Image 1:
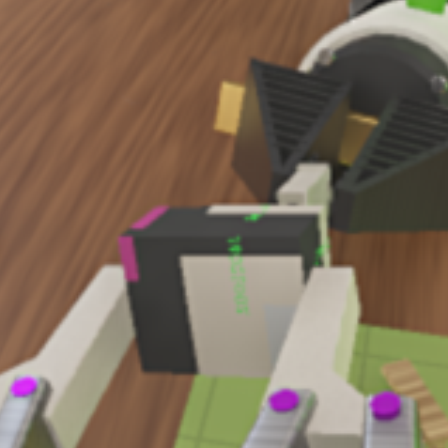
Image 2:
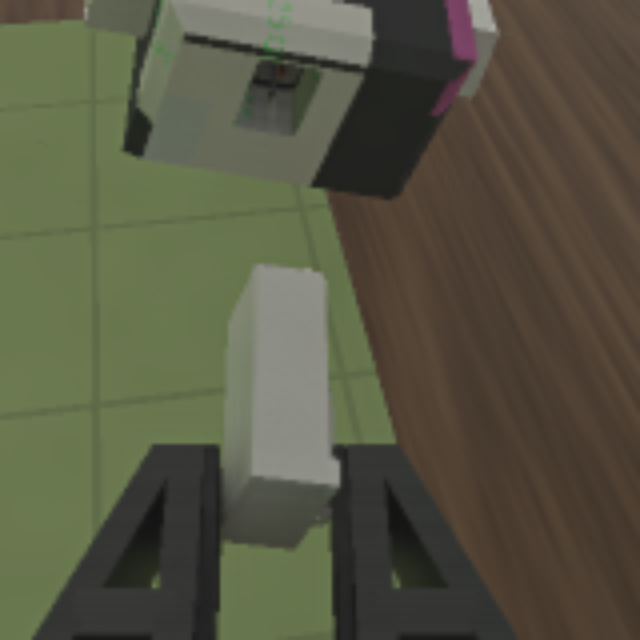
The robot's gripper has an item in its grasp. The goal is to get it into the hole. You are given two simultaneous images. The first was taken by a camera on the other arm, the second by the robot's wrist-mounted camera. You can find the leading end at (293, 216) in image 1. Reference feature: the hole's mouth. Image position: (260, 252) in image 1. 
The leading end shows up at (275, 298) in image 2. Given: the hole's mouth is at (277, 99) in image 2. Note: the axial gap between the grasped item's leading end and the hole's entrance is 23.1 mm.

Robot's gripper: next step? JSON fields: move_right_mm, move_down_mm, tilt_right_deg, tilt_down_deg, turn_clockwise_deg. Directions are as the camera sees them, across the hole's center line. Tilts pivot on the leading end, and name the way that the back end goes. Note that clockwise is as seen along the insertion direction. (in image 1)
{"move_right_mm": -0.1, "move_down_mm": -0.3, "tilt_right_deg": 0, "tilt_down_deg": 0, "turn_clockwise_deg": 0}

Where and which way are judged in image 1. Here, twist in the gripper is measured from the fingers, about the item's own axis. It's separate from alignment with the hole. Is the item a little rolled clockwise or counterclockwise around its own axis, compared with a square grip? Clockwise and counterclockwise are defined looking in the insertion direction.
clockwise

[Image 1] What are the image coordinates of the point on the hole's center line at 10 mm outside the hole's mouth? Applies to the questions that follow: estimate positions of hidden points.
(275, 235)

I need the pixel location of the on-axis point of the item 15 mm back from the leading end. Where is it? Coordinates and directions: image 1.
(311, 196)

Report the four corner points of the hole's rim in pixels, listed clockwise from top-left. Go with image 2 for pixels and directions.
(259, 58), (325, 70), (294, 137), (231, 126)

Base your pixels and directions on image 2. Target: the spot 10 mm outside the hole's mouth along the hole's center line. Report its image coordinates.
(277, 177)

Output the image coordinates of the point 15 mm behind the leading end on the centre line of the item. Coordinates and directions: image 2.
(274, 466)

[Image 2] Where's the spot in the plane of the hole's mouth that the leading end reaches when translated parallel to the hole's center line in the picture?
(276, 100)

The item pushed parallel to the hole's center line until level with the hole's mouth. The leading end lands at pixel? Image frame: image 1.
(261, 253)
